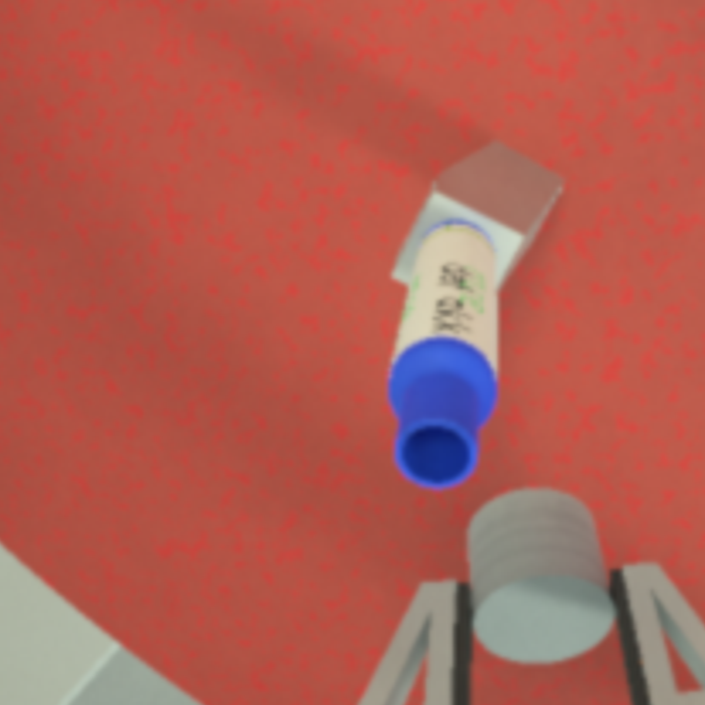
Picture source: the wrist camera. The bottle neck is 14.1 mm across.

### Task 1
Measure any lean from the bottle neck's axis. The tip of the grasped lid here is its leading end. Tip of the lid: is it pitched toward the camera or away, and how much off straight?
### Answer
Toward, 7.2°

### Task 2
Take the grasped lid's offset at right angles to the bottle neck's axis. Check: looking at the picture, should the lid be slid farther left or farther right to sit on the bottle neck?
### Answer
Farther left

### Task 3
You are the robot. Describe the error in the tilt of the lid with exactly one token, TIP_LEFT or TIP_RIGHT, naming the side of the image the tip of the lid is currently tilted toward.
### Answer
TIP_LEFT

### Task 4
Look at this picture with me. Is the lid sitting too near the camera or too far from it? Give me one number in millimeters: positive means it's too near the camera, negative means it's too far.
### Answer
+3 mm

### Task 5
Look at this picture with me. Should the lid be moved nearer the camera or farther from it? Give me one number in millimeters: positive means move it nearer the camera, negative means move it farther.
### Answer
-3 mm
